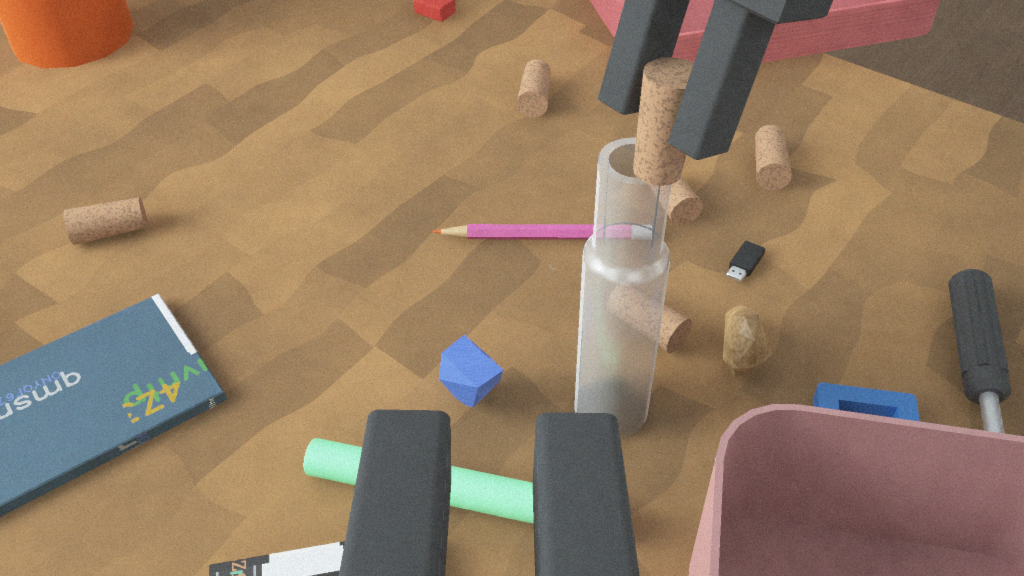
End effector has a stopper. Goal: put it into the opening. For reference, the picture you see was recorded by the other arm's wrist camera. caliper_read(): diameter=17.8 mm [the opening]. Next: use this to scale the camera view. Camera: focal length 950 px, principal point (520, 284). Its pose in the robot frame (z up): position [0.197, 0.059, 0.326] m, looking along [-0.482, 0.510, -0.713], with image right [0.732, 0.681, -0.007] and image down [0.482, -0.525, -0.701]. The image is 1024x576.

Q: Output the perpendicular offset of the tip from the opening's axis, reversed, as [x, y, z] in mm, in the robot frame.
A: [-9.6, 1.4, 0.0]

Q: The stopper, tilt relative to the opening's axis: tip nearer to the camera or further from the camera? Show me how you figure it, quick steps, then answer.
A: Tip at (657, 171)
30 mm back along its center line: (671, 89)
If it were straight, that would be at (667, 91)
The difference has a component of 2.6 px further from the camera
At about 1.9 px/mm, that's 2.6 / 1.9 = 1.4 mm
Its rear end leans asin(1.4 / 30) = 3° that way, so its tip points nearer to the camera
So: Nearer

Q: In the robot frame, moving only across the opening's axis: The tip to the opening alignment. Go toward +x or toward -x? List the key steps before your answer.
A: Move to the right ≈ -7.2 mm, along [0.83, 0.56, 0.00]
Move further from the camera ≈ 6.5 mm, along [-0.56, 0.83, 0.00]
x: -7.2 × 0.83 + 6.5 × -0.56 = -9.6 mm
So: -x

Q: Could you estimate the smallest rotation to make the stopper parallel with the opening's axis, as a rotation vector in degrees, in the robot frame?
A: [3, 0, 0]

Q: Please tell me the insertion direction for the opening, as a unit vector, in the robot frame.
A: [0.00, 0.00, -1.00]

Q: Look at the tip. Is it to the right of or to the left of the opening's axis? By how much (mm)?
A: 7.2 mm right

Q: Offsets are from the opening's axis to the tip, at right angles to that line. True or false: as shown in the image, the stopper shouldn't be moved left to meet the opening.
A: False

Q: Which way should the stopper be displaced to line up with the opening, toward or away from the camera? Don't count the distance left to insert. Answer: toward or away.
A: away

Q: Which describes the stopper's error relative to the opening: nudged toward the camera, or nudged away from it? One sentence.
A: It's nudged toward the camera.

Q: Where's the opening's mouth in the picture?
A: (635, 160)

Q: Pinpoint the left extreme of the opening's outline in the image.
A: (608, 157)

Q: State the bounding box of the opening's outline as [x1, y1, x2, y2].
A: [608, 144, 663, 177]

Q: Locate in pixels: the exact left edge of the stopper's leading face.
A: (633, 168)

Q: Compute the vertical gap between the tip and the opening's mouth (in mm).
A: 1.6

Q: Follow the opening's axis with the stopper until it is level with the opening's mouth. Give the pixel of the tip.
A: (656, 175)
